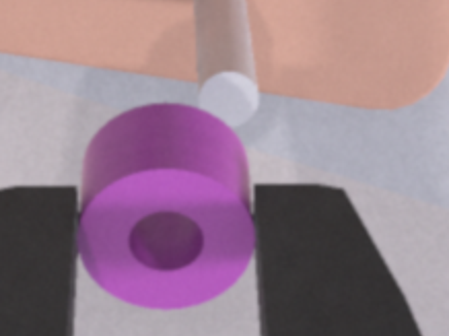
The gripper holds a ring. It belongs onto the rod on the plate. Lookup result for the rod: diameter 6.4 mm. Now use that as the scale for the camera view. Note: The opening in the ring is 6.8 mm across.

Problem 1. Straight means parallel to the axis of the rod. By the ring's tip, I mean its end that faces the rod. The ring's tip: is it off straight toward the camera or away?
Toward, by 8.9°.
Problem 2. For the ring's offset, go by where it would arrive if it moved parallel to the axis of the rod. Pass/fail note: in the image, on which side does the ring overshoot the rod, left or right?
Left
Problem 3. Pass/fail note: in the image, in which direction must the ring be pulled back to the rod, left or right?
Right
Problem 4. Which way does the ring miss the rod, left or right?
left
